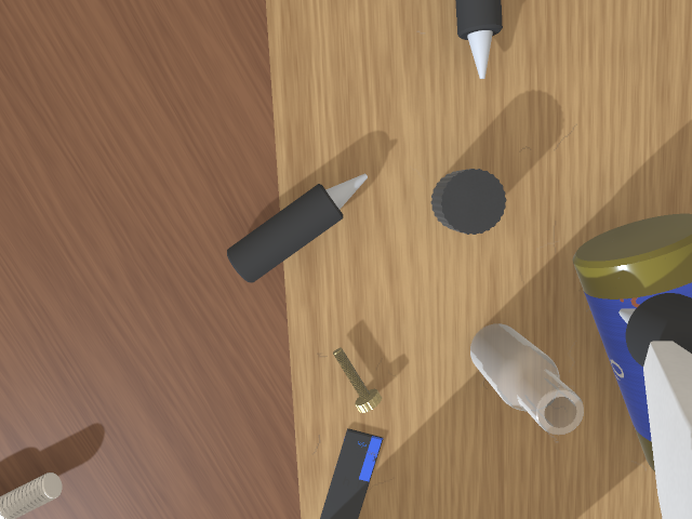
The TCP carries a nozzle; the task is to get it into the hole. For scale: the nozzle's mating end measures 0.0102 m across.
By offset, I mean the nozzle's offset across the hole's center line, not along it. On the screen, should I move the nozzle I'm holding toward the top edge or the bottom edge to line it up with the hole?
bottom
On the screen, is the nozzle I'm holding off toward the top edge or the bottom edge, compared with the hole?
top
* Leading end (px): (623, 312)
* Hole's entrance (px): (560, 412)
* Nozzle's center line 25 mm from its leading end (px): (685, 341)
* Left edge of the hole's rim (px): (544, 412)
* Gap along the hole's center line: 34.4 mm
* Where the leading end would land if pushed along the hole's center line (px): (562, 286)
